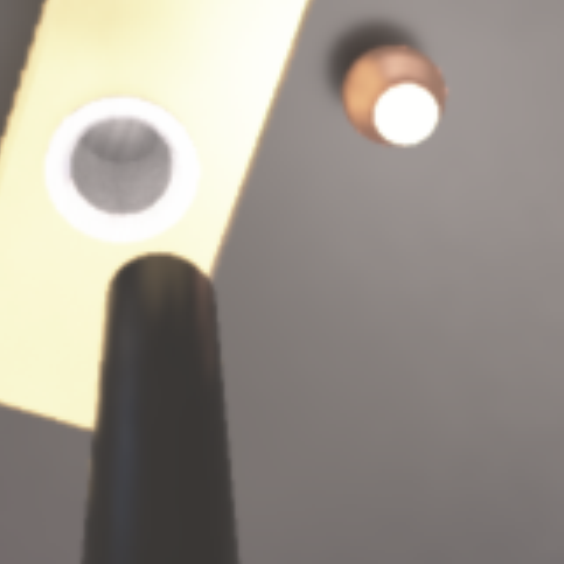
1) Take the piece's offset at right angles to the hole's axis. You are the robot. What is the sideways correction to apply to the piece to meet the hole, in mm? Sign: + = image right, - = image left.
-5 mm
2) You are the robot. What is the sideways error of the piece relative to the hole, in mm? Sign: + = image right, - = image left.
+5 mm
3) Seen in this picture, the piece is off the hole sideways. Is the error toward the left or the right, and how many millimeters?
Toward the right, 5 mm
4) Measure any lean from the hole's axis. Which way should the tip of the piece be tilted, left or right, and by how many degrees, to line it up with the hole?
Left, 2 degrees
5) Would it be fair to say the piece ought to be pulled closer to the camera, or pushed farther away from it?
pushed
